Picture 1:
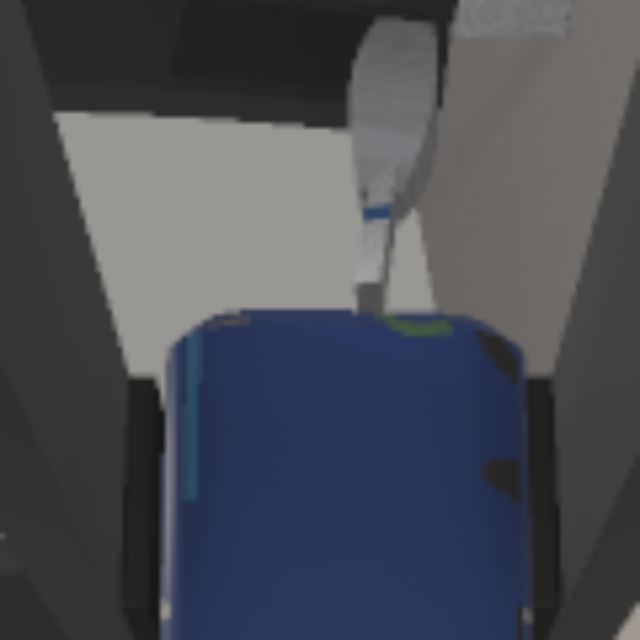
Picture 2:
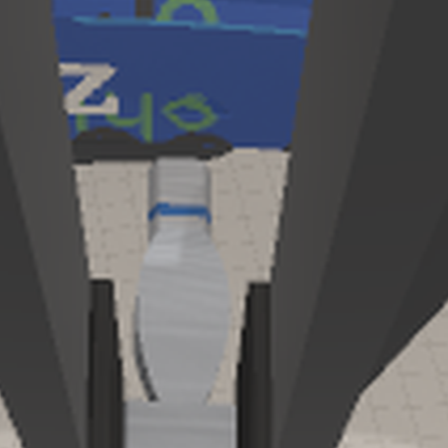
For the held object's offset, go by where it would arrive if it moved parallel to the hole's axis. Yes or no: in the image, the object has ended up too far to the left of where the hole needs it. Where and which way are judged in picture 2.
Yes
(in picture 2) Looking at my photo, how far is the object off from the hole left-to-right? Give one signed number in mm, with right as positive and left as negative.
-0.9 mm
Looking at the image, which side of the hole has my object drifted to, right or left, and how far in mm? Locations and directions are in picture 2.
Left, 0.9 mm
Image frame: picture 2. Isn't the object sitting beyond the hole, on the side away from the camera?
No
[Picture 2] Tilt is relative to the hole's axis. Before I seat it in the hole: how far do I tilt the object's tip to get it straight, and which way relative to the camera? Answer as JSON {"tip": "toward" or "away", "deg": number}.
{"tip": "away", "deg": 7}
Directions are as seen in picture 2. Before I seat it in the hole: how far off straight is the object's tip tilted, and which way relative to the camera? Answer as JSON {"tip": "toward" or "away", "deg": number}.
{"tip": "toward", "deg": 7}
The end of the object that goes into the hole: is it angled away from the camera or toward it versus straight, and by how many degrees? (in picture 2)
Toward the camera, 7°
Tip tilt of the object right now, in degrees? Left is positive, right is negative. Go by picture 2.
+4°
